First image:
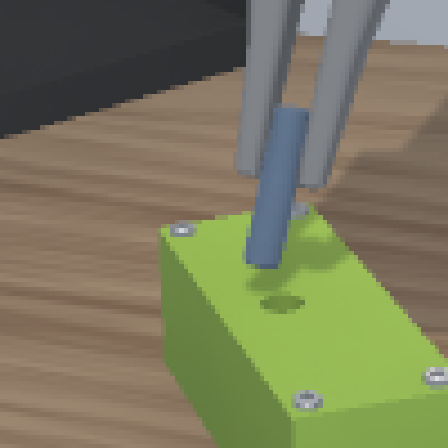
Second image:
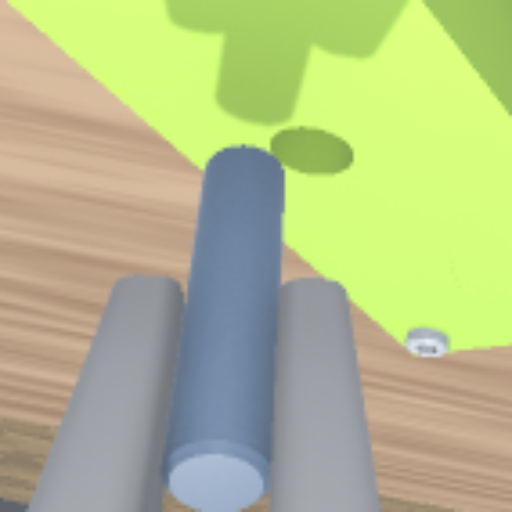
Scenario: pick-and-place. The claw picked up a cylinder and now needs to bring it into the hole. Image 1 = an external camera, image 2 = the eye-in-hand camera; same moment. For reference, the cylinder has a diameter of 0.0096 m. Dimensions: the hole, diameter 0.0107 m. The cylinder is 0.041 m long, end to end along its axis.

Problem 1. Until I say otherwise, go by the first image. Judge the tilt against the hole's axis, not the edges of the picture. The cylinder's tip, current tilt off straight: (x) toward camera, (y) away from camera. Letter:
x
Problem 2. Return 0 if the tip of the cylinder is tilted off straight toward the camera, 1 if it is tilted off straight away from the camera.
0
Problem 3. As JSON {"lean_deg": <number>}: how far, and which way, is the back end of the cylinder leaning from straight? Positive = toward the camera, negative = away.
{"lean_deg": -16}
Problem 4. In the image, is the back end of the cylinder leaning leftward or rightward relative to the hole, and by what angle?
Rightward, 13°
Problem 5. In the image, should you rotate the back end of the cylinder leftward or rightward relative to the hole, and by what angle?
Leftward, 13°
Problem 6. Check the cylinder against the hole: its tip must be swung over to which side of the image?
Right
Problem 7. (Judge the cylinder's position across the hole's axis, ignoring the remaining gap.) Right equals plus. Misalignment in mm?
-5 mm
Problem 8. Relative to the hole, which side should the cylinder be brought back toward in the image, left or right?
Right
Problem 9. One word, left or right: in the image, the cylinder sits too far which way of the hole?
left
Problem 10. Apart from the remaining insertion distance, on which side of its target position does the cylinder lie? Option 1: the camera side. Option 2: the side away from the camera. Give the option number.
2
